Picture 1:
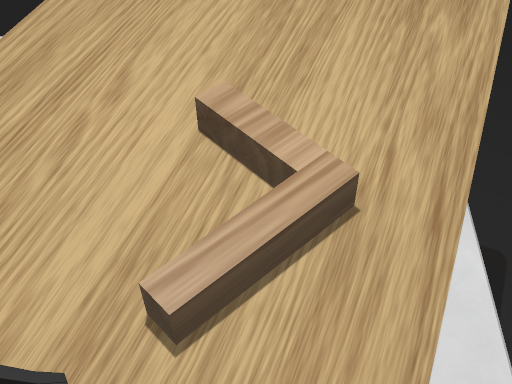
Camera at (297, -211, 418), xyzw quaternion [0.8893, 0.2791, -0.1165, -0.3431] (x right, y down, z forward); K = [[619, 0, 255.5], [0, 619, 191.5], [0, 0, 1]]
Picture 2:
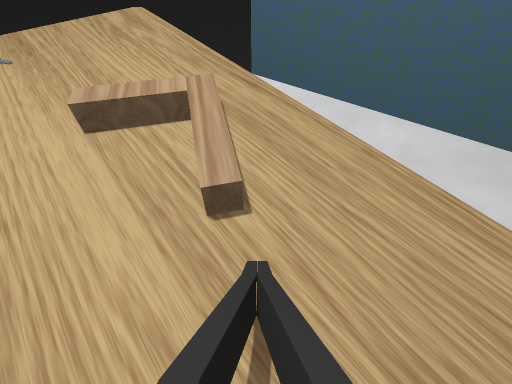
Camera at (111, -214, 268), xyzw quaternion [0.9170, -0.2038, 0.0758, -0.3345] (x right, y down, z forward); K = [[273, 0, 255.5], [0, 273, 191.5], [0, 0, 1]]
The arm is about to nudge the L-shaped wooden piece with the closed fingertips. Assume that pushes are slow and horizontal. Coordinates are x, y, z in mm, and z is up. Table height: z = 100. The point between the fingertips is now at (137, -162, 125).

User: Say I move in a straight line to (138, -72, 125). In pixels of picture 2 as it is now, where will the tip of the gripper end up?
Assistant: (205, 170)

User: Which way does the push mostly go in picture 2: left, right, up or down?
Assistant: up

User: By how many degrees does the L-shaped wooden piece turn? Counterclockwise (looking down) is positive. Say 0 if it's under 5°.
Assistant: 0

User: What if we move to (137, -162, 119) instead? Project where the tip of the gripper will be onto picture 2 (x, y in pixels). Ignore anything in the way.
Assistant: (256, 284)

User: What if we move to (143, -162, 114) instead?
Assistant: (266, 283)

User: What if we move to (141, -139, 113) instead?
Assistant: (246, 252)

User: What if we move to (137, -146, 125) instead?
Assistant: (245, 254)

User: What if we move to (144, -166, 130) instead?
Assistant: (272, 278)
